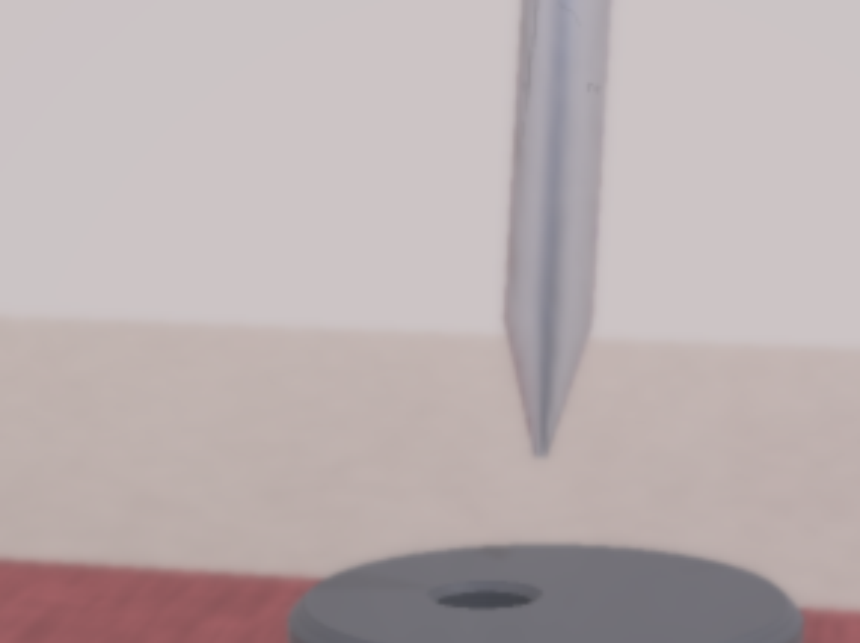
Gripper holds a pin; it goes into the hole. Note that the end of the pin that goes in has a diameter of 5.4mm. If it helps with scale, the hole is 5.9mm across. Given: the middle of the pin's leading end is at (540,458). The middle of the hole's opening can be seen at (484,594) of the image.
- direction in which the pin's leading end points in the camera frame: [-0.06, 1.00, 0.04]
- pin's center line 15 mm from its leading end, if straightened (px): (540,202)
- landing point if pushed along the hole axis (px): (540,590)
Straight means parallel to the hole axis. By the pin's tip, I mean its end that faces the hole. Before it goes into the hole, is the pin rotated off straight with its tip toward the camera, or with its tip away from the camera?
It's rotated with its tip toward the camera.
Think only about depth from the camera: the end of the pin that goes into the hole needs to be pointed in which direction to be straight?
Away from the camera
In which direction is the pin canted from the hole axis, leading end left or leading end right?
left
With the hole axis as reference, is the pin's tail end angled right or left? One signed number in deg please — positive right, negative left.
3
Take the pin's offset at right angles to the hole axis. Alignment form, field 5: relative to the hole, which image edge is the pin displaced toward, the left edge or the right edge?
Right edge
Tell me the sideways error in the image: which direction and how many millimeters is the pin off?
Right, 3 mm
